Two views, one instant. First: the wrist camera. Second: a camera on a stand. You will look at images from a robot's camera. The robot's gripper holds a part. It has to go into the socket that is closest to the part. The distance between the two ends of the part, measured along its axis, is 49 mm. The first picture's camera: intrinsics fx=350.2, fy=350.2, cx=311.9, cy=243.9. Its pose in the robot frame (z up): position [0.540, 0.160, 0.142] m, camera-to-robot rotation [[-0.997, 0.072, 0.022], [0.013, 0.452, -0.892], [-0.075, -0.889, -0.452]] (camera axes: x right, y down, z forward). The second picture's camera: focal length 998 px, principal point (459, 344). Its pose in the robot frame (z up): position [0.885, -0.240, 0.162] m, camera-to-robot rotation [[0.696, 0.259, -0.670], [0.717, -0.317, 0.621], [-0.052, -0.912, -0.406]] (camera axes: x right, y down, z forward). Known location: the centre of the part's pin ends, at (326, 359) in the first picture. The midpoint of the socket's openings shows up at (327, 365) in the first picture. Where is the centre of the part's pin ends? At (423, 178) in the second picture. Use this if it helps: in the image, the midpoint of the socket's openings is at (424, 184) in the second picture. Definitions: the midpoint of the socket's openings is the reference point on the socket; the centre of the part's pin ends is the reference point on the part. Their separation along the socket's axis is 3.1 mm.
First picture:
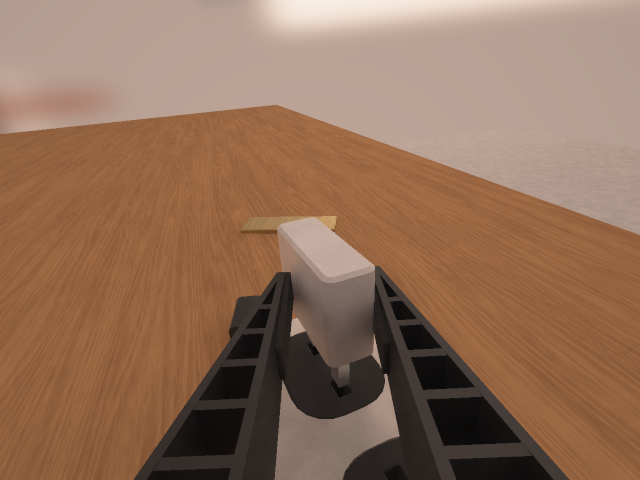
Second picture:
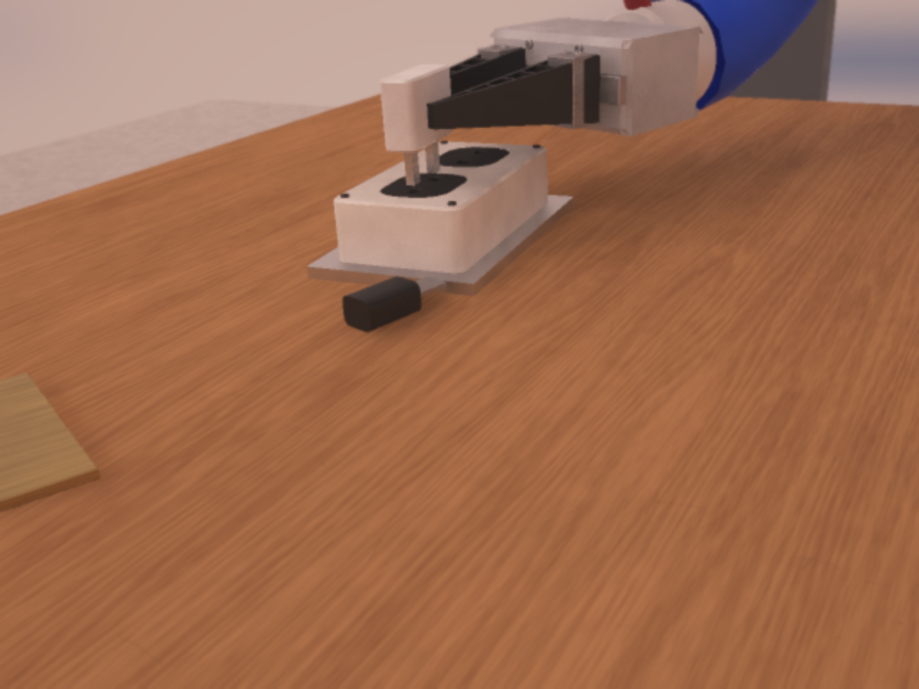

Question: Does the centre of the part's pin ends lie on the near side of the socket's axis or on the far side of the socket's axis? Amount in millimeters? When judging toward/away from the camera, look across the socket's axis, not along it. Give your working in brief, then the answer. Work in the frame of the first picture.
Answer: The first picture: bottom at (326, 359), socket at (327, 365)
The second picture: bottom at (423, 178), socket at (424, 184)
Let g be the gap along the axis, d the offset away from the first picture's camera, and s the offset to the right in the first picture
s ≈ 0.0 mm
In the first picture it looks 2.2 mm out along the axis: 0.69 g + 0.72 d = 2.2
In the second picture it looks 3.0 mm out along the axis: 0.97 g - 0.17 d + 0.19 s = 3.0
Solving: g = 3.1 mm, d = 0.1 mm
So: far side, 0.1 mm
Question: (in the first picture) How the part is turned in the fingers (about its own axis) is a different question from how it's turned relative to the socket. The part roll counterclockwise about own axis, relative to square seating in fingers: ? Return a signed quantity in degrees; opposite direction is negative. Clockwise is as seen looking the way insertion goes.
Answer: 23
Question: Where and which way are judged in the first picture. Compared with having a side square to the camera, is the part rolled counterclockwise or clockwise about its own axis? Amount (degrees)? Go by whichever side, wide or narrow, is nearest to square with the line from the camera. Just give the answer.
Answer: counterclockwise, 22°
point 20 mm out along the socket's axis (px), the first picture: (324, 323)
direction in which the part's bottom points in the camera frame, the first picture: [0.07, 0.89, 0.45]
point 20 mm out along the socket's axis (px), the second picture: (421, 142)
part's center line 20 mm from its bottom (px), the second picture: (420, 135)
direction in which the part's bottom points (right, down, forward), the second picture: [0.06, 0.91, 0.40]
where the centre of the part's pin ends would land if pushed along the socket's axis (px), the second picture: (424, 184)
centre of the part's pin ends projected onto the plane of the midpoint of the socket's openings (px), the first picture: (327, 365)
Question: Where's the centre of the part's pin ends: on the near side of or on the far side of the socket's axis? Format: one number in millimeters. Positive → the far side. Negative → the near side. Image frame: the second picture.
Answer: 0.0
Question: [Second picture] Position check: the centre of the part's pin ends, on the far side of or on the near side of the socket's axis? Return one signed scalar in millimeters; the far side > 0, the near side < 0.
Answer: 0.0
